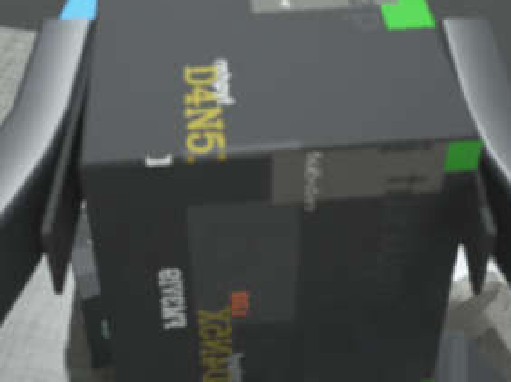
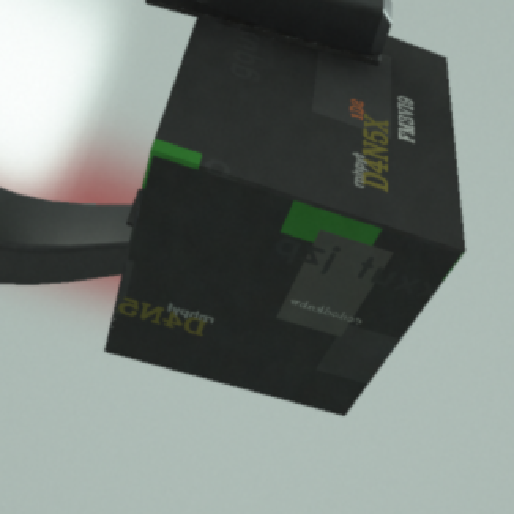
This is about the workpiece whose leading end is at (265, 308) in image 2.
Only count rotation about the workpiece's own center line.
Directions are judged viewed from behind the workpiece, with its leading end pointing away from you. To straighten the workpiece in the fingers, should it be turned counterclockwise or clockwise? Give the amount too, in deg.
5.4° clockwise
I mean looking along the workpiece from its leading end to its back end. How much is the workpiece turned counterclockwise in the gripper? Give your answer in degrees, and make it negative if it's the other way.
-5.4
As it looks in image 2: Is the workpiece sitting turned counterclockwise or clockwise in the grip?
Clockwise
